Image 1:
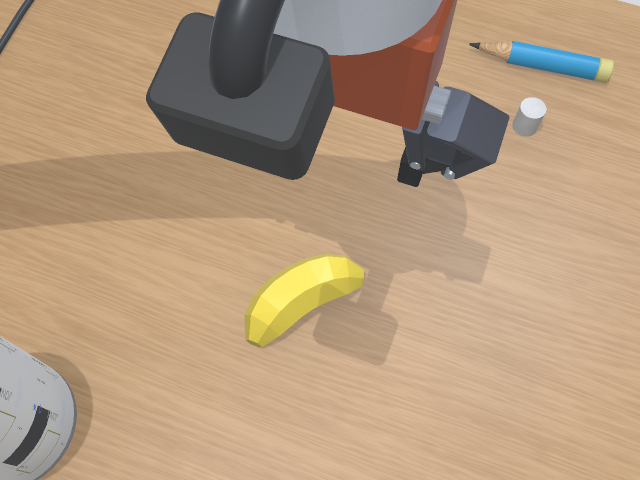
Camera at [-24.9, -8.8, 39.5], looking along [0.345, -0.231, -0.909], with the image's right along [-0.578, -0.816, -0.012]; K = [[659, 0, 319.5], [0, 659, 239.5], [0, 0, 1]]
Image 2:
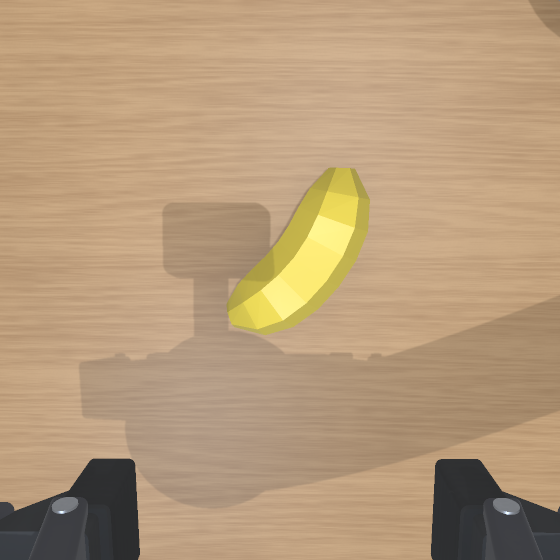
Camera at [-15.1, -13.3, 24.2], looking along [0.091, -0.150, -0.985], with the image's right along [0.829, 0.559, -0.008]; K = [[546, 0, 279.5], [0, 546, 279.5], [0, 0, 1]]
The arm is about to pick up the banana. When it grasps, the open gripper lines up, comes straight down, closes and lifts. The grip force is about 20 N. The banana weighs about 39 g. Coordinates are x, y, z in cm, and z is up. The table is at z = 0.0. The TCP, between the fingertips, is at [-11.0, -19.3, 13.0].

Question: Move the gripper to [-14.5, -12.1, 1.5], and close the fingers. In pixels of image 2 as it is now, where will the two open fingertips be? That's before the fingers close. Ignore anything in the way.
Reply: [230, 165] and [393, 164]

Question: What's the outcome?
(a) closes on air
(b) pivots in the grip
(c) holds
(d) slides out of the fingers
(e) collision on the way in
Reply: d

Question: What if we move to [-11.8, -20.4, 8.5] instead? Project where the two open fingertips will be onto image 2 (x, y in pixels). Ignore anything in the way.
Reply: [138, 436] and [352, 436]

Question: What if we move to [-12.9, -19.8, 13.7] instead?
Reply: [40, 500] and [354, 501]

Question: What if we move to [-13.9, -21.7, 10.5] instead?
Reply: [25, 464] and [268, 464]

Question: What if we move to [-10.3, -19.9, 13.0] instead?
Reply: [152, 546] and [443, 546]

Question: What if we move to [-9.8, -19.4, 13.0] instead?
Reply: [182, 540] and [473, 541]
